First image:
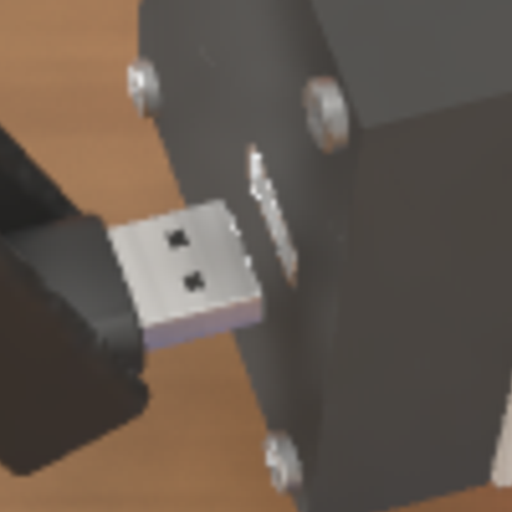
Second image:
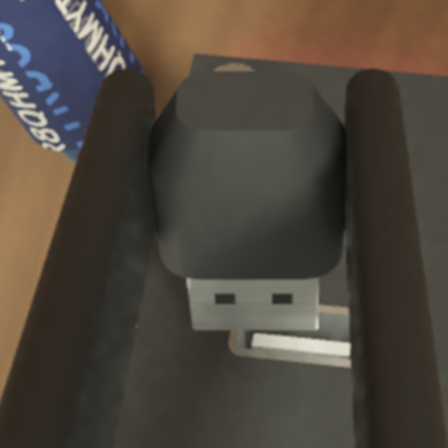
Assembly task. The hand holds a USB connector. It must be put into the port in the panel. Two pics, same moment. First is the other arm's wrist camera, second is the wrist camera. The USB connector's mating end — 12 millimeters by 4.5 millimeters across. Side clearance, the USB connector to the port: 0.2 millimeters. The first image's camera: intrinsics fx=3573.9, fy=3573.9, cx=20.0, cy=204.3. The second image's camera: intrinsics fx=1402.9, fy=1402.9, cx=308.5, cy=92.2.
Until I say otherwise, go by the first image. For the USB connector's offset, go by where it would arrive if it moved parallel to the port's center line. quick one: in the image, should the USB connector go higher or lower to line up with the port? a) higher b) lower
a
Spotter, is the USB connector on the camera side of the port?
Yes
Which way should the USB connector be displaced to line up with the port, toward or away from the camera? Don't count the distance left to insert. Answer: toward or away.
away
